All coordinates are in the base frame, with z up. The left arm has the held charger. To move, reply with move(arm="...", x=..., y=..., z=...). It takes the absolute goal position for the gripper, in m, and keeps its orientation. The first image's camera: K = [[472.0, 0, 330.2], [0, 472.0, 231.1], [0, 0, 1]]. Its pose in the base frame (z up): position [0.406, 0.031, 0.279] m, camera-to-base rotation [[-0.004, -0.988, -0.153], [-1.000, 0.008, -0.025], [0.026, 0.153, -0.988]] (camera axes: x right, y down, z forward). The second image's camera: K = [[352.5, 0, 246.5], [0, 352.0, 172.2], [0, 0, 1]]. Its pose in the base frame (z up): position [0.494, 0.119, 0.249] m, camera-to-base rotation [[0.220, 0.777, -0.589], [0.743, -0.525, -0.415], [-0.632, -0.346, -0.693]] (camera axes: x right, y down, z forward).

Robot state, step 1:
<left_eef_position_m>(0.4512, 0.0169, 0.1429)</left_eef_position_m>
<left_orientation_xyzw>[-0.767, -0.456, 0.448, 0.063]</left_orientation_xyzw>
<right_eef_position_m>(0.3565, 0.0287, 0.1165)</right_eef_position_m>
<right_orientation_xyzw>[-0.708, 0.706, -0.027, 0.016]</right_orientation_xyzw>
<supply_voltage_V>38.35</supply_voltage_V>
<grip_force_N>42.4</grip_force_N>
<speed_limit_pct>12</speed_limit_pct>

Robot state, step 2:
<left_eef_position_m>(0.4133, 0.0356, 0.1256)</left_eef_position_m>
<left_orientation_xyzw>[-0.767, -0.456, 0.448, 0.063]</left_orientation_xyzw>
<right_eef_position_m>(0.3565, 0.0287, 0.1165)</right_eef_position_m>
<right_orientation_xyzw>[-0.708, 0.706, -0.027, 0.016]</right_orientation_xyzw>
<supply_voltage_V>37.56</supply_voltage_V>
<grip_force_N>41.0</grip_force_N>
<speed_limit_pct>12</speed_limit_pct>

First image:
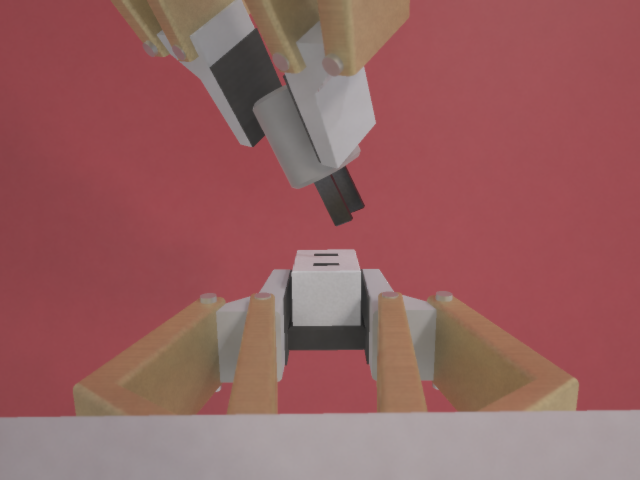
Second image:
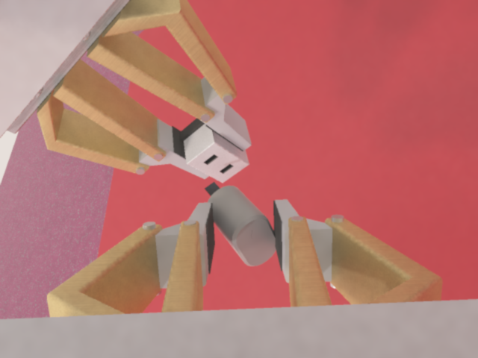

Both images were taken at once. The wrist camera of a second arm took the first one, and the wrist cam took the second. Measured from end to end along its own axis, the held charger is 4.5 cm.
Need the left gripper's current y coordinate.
0.0356 m
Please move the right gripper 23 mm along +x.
move(arm="right", x=0.3795, y=0.0287, z=0.1165)
